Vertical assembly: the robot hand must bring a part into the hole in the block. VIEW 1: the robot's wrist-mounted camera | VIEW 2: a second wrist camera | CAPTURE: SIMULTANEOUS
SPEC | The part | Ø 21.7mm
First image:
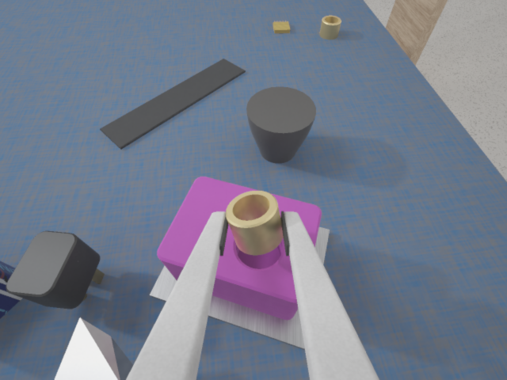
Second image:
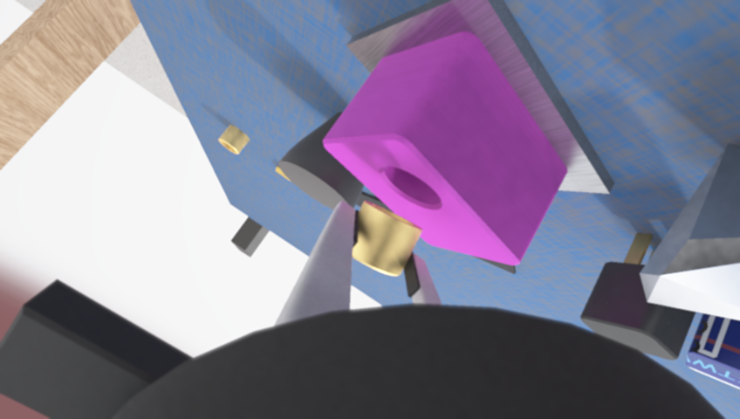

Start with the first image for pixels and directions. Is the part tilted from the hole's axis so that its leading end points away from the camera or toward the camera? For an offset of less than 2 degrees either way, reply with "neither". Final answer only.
toward
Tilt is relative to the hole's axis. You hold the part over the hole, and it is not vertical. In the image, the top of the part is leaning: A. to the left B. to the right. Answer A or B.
A
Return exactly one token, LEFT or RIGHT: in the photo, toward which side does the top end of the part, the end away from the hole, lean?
LEFT
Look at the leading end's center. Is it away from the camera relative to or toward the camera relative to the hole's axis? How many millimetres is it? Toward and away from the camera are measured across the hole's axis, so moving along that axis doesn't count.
0.0 mm
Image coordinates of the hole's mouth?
[259, 245]
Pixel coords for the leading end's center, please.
[259, 235]
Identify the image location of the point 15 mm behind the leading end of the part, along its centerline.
[252, 210]
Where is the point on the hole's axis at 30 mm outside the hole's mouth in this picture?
[259, 214]
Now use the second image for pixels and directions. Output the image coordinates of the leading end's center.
[393, 215]
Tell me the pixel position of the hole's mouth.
[410, 188]
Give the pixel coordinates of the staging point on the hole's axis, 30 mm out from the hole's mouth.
[363, 263]
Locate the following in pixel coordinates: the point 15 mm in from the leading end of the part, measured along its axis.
[373, 255]
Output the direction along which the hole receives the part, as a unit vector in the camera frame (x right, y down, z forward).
[0.53, -0.81, 0.26]
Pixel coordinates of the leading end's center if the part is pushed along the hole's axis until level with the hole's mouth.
[410, 188]
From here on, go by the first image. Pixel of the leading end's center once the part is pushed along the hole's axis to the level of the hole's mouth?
[259, 245]
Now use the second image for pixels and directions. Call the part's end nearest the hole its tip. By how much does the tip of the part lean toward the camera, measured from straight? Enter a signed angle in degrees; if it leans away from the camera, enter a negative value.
19.9°
